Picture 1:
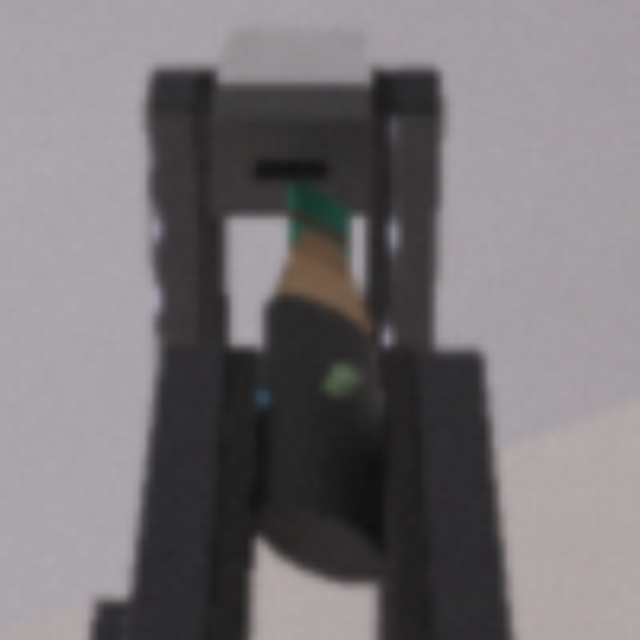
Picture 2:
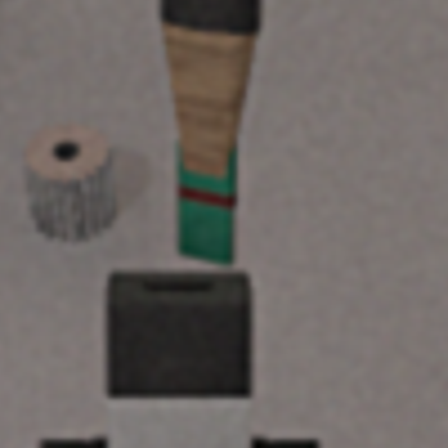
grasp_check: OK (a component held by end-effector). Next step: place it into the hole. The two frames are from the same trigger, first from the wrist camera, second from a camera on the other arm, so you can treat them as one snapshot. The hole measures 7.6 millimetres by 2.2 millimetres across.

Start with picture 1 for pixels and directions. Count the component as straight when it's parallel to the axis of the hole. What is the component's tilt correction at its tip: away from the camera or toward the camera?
The tip needs 6° away from the camera.

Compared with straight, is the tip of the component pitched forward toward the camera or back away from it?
The tip is pitched forward toward the camera.

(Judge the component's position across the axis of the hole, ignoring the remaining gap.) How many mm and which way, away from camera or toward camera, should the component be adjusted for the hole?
1.6 mm toward the camera.

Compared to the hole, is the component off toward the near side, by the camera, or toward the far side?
Toward the far side, 1.6 mm.

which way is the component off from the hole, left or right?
right

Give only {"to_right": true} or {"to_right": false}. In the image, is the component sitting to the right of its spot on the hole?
{"to_right": true}

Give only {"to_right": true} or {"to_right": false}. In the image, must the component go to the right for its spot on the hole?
{"to_right": false}

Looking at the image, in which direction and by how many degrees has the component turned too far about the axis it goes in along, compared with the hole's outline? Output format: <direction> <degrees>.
clockwise 31

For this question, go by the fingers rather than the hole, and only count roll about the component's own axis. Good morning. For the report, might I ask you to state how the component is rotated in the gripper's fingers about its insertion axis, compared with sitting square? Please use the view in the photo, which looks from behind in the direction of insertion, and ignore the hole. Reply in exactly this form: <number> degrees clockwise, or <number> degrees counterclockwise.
31 degrees clockwise

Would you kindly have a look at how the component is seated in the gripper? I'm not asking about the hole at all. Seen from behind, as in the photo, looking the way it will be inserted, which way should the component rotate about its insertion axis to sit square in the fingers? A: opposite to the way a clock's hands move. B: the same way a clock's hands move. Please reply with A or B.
A
